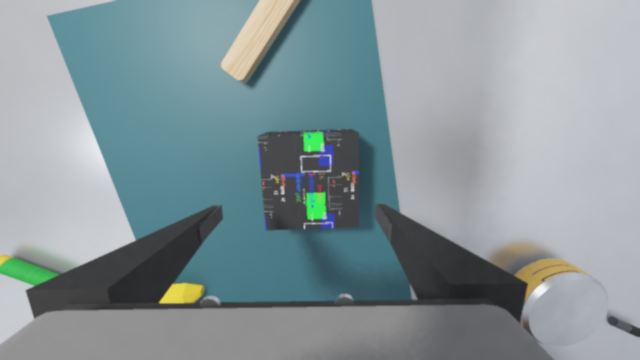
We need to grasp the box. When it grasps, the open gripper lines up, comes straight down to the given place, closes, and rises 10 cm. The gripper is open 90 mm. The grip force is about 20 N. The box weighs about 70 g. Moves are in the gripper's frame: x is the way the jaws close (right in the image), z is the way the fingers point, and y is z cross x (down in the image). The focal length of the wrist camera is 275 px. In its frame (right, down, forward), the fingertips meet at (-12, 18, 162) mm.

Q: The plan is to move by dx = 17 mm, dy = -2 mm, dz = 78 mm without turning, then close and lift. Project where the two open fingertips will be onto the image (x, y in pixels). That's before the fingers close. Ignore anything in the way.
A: (271, 176) and (375, 176)

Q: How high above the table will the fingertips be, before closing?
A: 29 mm

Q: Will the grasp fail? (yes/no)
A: yes
